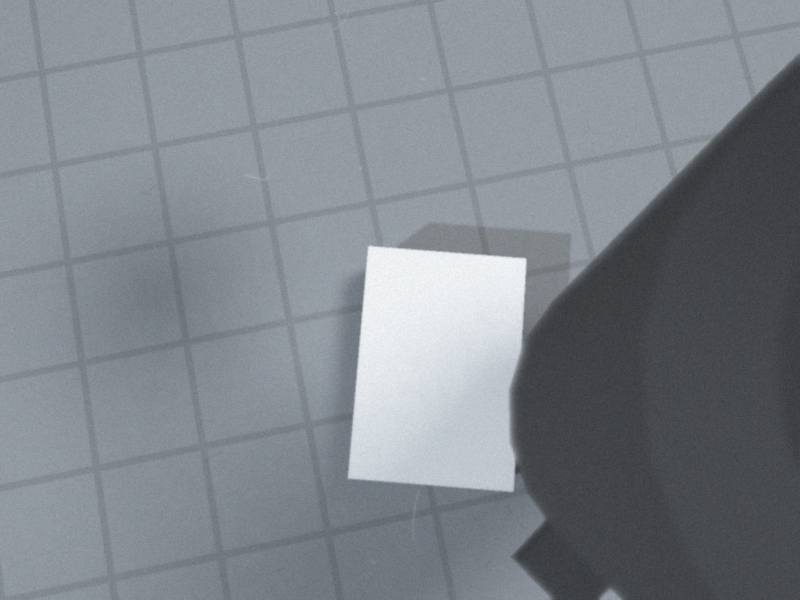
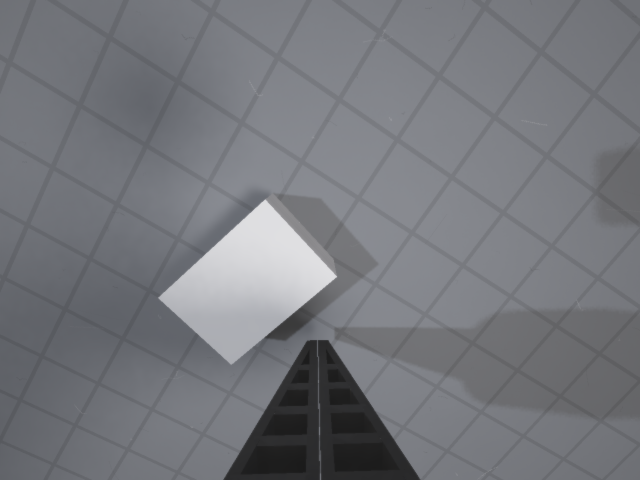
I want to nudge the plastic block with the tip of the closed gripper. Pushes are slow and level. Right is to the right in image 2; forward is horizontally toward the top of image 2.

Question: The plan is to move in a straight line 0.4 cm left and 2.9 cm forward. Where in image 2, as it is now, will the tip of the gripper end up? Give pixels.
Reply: (306, 278)

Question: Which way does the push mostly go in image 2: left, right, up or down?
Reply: up

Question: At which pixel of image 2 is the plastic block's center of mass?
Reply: (252, 276)

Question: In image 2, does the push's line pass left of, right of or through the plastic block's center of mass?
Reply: Right of it

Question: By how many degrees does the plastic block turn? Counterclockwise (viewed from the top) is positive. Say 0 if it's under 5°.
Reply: 22

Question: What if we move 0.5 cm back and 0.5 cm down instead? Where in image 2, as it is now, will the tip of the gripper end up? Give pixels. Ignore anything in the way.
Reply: (317, 351)
